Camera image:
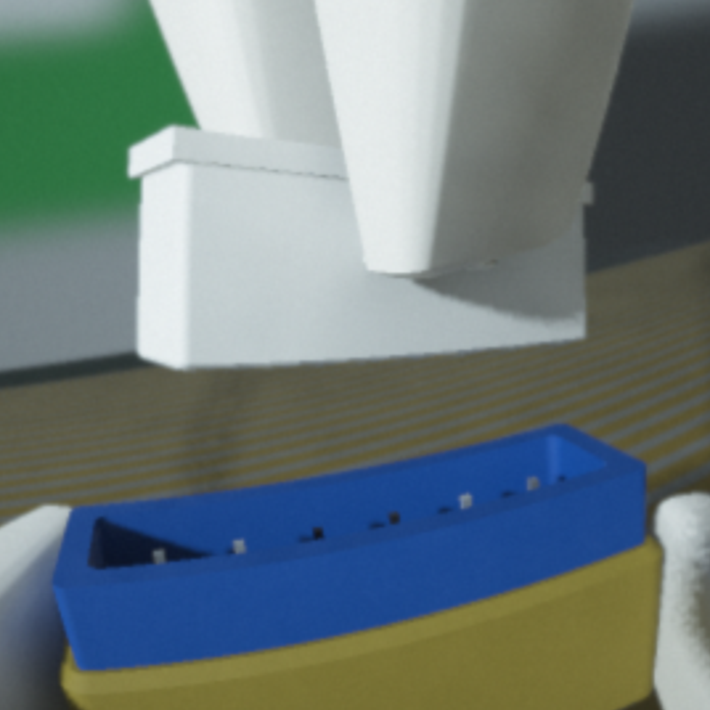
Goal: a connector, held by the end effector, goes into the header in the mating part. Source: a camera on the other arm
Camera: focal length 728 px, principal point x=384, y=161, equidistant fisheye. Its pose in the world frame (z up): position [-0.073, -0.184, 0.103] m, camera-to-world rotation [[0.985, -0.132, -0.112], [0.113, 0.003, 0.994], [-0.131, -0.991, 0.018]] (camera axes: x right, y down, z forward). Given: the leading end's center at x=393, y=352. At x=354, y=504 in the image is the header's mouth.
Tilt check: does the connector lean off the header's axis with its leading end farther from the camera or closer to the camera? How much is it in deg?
closer, 8.4°
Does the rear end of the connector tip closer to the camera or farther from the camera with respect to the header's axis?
farther
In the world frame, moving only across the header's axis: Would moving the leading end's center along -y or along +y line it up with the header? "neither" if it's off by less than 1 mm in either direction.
-y
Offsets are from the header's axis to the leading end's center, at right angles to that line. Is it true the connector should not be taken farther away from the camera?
Yes
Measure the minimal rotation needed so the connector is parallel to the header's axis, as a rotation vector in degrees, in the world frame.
[9, -4, 0]
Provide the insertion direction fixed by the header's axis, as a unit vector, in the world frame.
[-0.04, -0.01, -1.00]
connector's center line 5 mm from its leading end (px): x=393, y=290
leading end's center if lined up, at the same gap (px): x=339, y=375
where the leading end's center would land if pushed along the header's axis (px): x=404, y=472
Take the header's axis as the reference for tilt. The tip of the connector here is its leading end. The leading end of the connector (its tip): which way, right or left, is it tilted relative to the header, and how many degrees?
Left, 5.5°
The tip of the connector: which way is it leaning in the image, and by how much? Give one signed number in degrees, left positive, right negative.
5.5°
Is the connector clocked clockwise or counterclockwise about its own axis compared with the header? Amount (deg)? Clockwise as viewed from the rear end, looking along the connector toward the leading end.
counterclockwise, 19.7°
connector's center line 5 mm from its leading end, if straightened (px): x=387, y=291
